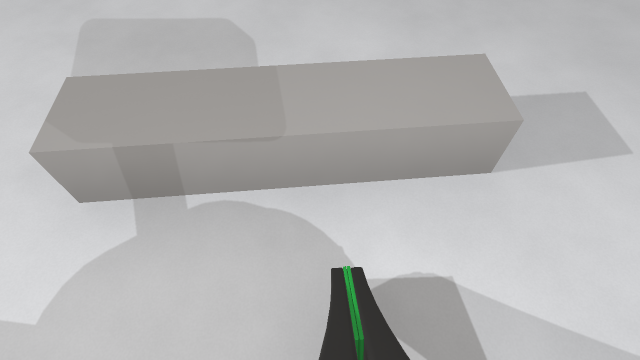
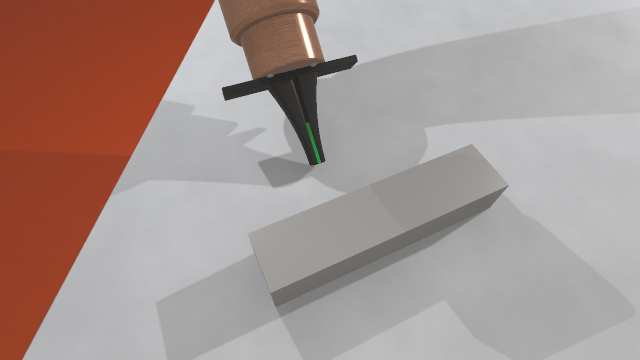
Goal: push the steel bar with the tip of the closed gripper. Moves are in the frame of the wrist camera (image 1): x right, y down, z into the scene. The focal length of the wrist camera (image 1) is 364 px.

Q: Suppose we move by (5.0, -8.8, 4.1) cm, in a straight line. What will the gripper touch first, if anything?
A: The steel bar
